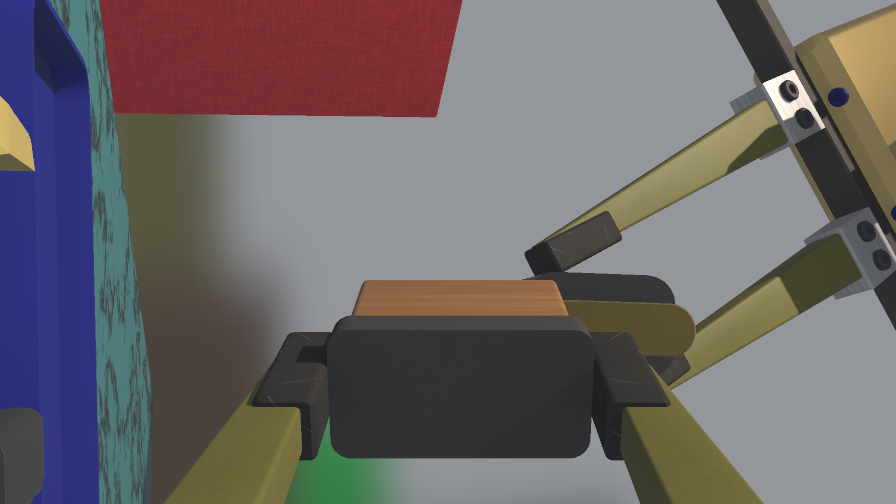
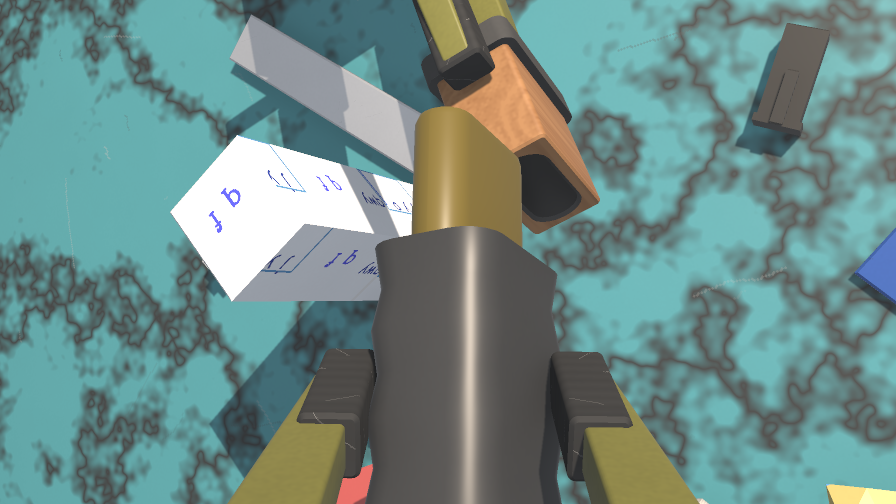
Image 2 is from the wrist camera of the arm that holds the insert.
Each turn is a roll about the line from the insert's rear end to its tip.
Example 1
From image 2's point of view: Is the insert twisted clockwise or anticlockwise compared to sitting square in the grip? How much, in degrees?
anticlockwise, 29 degrees
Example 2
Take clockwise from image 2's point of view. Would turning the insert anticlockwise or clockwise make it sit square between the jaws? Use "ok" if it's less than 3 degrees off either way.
clockwise
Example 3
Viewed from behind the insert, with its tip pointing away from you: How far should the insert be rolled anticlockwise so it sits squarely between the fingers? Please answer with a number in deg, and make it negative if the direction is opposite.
-29
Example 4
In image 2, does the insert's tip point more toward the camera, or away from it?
away
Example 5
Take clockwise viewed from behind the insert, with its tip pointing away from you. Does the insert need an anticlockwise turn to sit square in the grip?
no
